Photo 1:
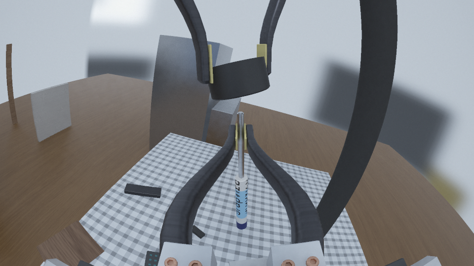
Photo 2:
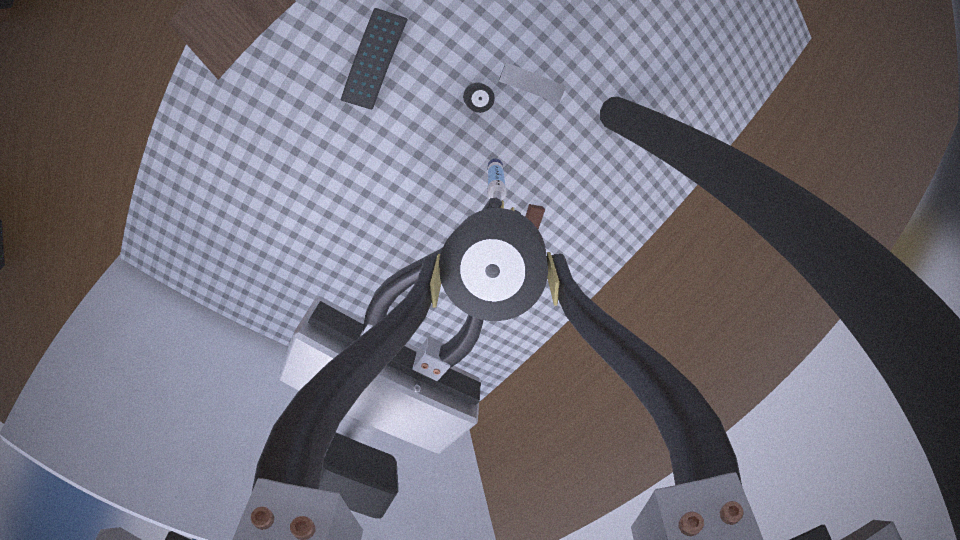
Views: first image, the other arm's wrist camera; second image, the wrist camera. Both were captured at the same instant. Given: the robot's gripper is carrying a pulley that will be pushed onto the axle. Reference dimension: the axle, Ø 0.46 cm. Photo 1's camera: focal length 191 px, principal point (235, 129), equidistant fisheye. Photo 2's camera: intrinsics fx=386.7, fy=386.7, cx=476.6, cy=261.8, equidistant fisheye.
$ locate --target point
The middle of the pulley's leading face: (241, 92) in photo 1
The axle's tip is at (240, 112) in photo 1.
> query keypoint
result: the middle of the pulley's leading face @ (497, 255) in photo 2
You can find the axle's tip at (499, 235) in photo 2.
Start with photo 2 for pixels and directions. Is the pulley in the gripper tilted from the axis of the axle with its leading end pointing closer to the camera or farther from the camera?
farther

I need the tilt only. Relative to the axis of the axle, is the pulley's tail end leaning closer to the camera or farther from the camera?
closer

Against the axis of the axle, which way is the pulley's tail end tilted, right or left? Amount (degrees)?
left, 6°

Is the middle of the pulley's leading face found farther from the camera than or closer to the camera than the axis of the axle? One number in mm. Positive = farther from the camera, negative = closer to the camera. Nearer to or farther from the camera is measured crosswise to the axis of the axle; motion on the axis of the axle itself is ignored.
2.3

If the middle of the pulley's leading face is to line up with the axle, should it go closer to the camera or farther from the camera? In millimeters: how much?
closer, 2.3 mm
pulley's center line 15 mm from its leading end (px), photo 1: (235, 69)
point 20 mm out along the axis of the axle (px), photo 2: (500, 256)
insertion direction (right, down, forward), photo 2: [0.03, -0.47, 0.88]
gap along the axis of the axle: 14.4 mm
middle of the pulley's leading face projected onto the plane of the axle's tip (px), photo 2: (497, 240)
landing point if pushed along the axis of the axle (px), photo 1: (241, 113)

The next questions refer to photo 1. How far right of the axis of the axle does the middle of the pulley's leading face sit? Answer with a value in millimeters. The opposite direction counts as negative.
0.5
